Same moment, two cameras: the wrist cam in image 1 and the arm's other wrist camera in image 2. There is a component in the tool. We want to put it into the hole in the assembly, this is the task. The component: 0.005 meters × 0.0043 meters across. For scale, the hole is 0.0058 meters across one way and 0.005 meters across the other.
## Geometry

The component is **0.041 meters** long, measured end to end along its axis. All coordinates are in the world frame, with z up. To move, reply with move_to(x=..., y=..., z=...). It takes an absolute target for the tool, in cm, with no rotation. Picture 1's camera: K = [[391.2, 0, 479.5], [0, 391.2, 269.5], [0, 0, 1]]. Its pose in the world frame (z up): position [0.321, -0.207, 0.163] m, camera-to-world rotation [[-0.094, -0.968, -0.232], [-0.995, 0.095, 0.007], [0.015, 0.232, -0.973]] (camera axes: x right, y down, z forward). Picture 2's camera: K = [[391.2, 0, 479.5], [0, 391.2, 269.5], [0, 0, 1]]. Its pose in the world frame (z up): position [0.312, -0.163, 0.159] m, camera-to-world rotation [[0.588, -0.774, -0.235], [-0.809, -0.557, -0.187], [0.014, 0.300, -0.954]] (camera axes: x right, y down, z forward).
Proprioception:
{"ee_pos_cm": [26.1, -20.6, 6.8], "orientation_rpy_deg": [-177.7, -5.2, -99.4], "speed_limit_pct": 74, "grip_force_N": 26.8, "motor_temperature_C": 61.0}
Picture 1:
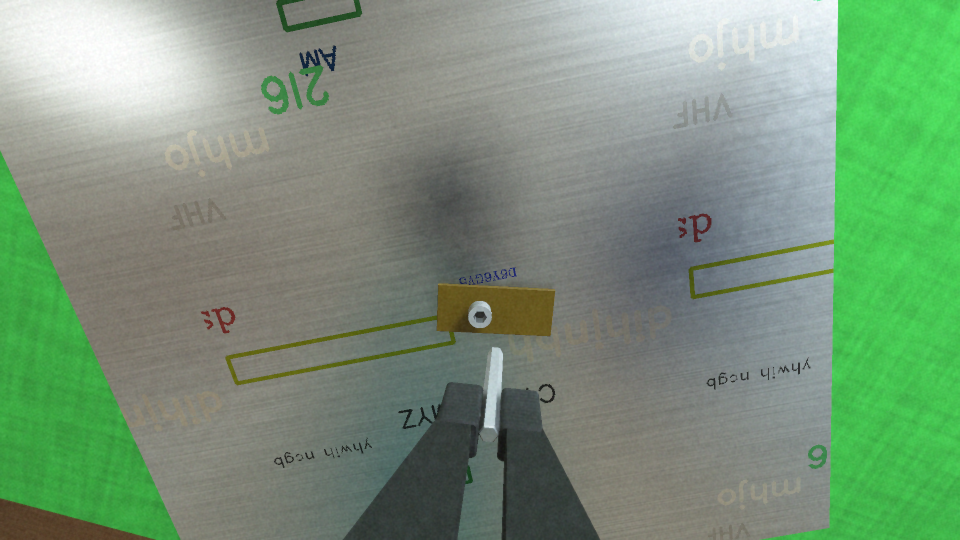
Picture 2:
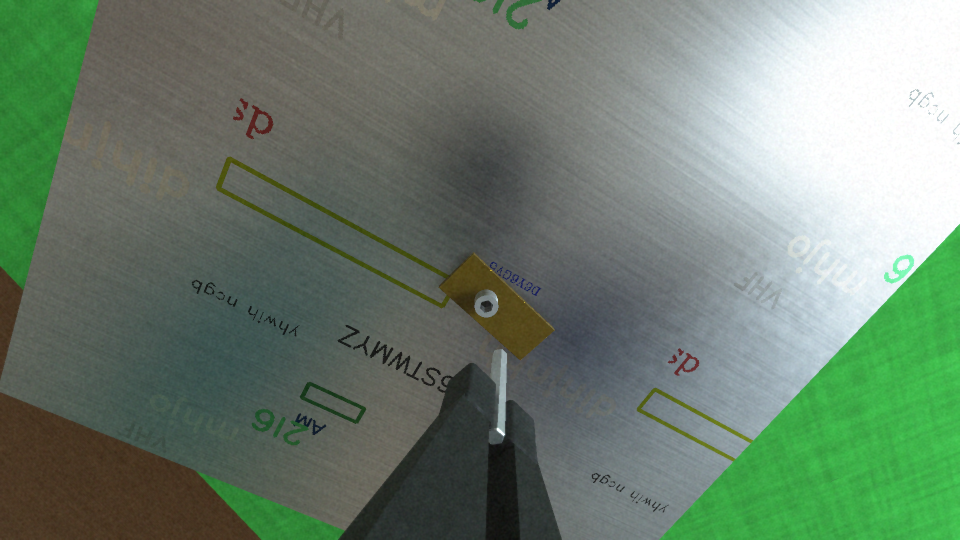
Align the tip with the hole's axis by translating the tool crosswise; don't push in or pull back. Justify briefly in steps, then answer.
Now at [26.1, -20.6, 6.8]
Move by [0.1, 0.5, 0.0]
x: 26.1 + 0.1 = 26.2
y: -20.6 + 0.5 = -20.1
z: 6.8 + 0.0 = 6.8
Answer: move_to(x=26.2, y=-20.1, z=6.8)
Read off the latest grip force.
26.8 N
